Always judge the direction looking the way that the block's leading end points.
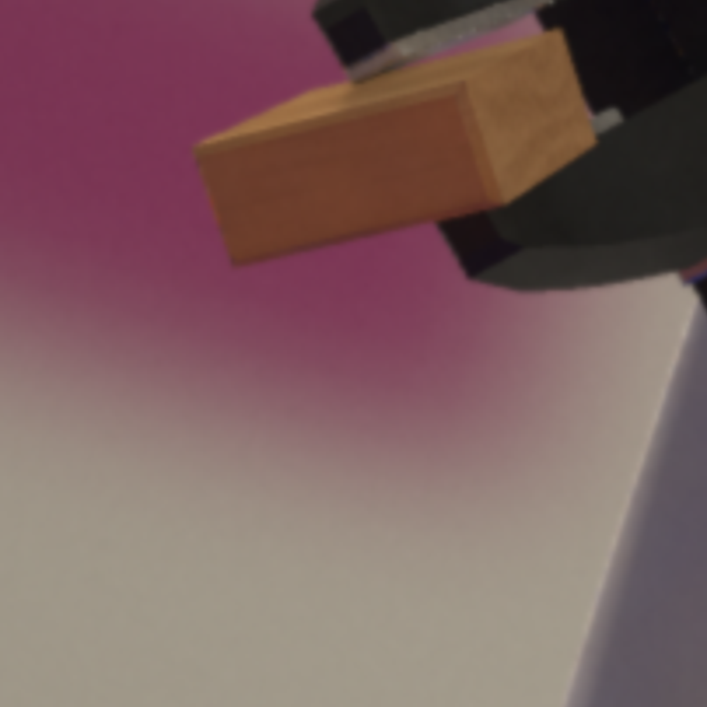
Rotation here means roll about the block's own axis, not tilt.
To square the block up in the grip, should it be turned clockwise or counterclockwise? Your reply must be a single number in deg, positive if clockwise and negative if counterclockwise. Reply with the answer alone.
14.6
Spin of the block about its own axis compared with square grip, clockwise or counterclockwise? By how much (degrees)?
counterclockwise, 14.6 deg
